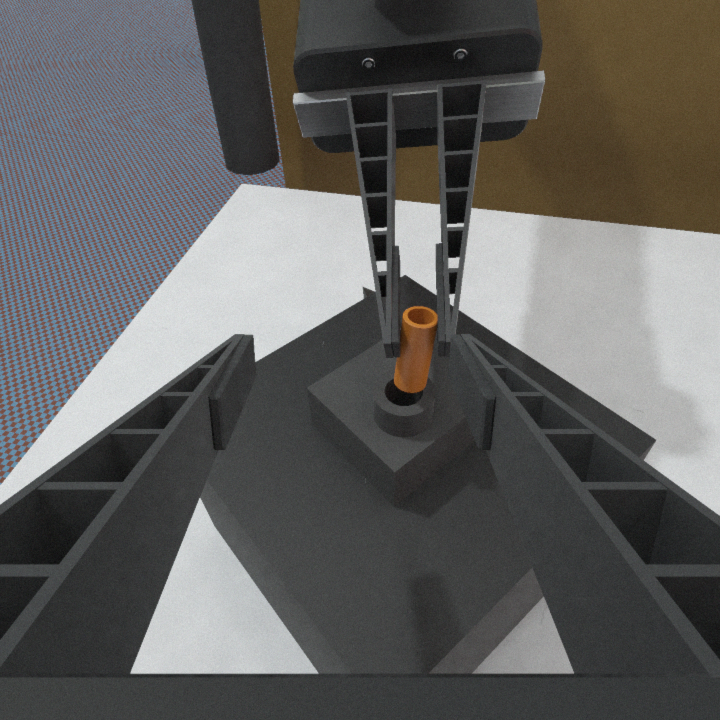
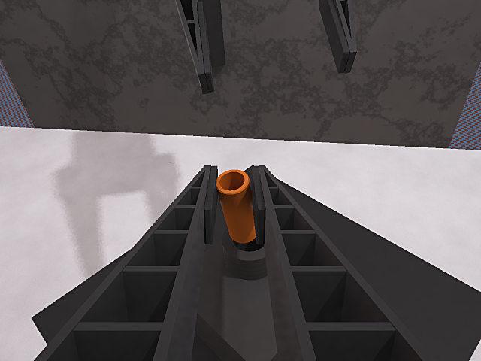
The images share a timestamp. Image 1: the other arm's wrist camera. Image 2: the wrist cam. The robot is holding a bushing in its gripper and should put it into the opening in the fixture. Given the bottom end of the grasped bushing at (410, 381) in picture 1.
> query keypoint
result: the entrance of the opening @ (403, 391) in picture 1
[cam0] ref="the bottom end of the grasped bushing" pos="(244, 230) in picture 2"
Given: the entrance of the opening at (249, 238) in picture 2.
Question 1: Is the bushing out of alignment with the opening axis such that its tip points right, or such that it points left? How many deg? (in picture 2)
Right, 5°
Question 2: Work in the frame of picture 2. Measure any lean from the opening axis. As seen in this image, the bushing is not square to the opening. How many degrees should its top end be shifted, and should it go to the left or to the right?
5 degrees, to the right
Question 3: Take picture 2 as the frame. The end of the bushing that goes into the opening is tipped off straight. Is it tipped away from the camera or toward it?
away
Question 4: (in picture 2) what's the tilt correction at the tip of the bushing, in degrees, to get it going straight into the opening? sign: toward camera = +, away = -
+5°
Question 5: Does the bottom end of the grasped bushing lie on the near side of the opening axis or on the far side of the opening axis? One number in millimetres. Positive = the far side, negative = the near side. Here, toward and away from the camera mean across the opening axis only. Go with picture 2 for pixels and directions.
-0.4
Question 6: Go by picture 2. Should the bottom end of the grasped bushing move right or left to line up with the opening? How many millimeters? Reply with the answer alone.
Right, 2.2 mm
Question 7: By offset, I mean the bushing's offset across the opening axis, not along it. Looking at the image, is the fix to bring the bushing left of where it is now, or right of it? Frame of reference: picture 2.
The fix is to bring it right.
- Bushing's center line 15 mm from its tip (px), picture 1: (415, 350)
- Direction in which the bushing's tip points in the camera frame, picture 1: [-0.05, 0.74, 0.67]
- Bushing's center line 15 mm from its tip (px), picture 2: (238, 207)
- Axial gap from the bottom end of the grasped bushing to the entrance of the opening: 5.1 mm
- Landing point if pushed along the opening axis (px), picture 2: (244, 239)
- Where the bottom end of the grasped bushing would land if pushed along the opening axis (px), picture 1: (409, 390)
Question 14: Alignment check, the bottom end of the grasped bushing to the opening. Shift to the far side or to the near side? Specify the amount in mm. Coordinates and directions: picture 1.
Near side, 0.5 mm
